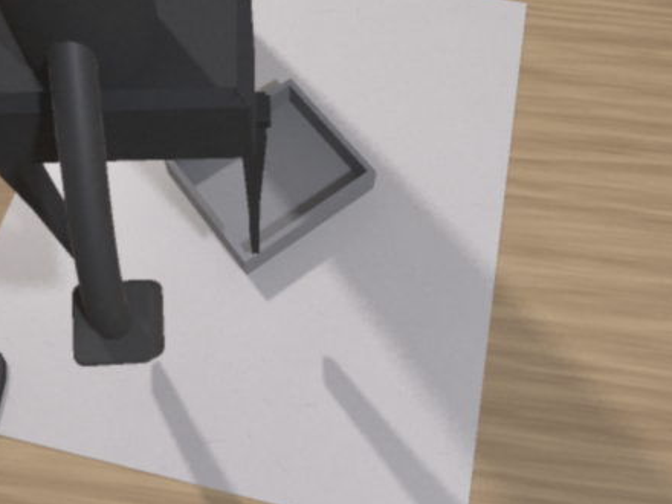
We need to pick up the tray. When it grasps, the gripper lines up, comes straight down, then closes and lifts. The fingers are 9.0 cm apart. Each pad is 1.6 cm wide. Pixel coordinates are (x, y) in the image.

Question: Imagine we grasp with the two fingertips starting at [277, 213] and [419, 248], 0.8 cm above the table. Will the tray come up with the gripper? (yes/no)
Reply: yes
